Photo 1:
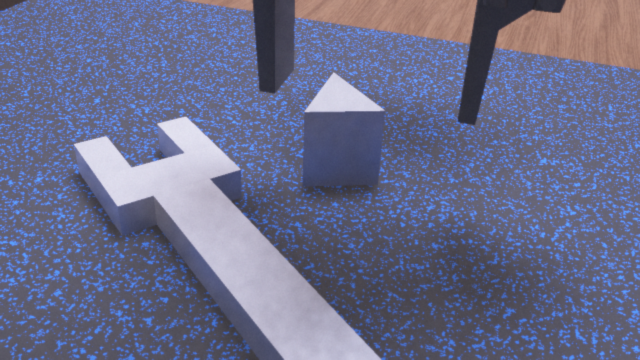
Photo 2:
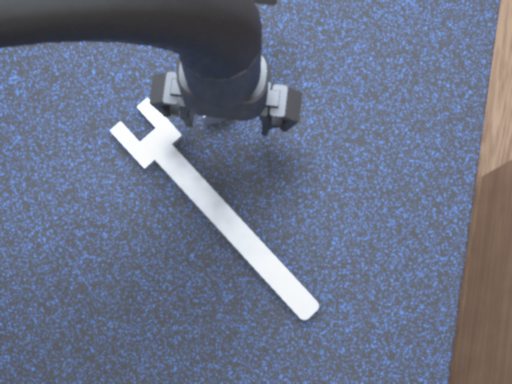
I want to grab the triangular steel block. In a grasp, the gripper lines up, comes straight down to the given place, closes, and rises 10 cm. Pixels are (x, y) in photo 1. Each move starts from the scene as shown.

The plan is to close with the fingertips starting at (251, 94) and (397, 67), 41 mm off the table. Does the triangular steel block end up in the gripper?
No

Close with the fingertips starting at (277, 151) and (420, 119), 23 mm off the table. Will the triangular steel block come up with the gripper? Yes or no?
Yes

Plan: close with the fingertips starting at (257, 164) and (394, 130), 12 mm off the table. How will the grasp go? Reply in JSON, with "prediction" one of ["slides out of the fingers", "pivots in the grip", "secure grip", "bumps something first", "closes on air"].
{"prediction": "secure grip"}

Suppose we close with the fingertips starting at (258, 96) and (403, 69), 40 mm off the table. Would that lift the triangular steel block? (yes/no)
no

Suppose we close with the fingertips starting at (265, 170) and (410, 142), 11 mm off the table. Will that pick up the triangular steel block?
Yes.

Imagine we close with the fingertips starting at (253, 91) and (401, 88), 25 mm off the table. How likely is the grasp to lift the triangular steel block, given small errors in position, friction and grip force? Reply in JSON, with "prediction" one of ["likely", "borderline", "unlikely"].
{"prediction": "likely"}

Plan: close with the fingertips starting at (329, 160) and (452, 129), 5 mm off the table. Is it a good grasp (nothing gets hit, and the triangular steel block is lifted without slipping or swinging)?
No.

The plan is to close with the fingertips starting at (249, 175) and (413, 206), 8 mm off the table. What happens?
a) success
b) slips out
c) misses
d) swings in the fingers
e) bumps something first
e

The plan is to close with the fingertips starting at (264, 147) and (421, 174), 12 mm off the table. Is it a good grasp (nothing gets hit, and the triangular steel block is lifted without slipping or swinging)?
Yes

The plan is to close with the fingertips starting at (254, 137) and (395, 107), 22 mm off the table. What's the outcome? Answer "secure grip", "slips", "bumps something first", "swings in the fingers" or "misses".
secure grip
